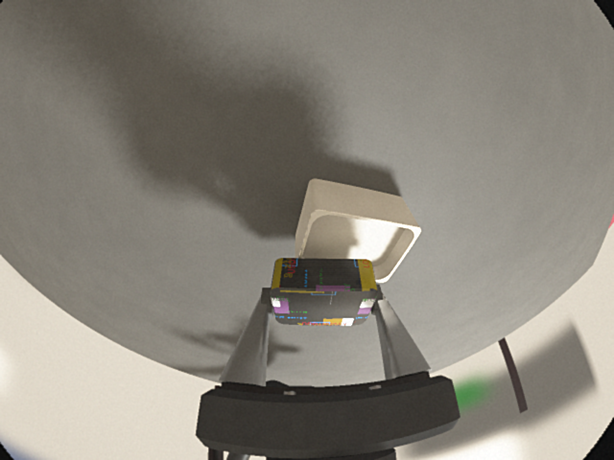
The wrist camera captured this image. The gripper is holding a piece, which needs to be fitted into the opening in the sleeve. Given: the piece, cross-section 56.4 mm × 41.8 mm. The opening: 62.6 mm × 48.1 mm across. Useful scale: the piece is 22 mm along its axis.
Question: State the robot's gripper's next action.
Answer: Tilt the piece's tail end 2.8 deg to the right, pivoting on its leading end. Turn it 12.4 deg clockwise, as seen from its tail end. Shift the piece 23.2 mm to the right and 13.8 mm toward the viewer. Then guide it straight in.
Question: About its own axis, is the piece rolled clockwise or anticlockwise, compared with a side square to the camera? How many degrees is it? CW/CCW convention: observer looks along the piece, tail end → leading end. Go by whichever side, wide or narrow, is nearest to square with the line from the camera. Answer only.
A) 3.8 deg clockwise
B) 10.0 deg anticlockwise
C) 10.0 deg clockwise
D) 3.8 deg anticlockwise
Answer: A
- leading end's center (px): [322, 279]
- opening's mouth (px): [357, 253]
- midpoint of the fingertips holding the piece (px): [321, 289]
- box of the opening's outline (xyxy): [296, 212, 419, 281]
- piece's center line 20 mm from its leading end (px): [322, 307]
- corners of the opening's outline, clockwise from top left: [315, 212], [419, 230], [384, 281], [296, 272]
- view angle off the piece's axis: 53.4 deg
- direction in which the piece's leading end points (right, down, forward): [0.05, -0.63, 0.77]
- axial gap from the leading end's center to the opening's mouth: 4.8 mm
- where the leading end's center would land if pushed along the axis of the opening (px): [321, 273]
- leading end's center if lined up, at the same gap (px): [358, 259]
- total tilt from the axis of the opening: 2.9 deg
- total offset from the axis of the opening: 27.0 mm
